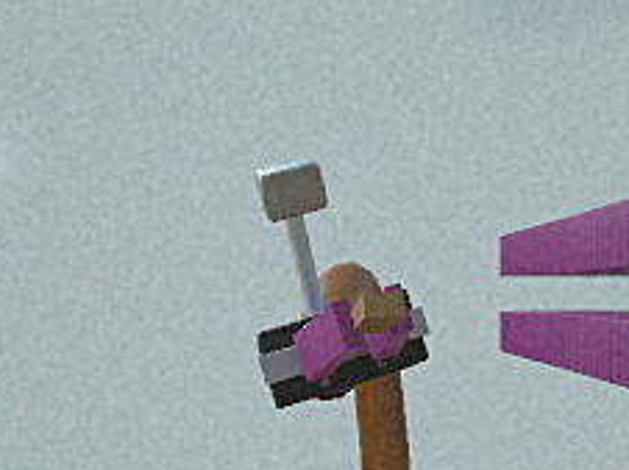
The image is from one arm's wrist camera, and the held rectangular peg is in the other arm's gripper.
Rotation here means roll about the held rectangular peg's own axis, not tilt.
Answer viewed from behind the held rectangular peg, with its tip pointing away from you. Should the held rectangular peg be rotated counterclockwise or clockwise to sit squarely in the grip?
clockwise
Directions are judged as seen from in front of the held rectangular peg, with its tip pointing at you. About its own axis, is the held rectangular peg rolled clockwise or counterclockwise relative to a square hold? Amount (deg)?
clockwise, 13°
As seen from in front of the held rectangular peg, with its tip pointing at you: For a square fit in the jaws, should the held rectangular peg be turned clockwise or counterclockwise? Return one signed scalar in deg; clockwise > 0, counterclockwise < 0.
-13
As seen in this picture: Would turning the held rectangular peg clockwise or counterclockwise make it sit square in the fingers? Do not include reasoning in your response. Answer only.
counterclockwise
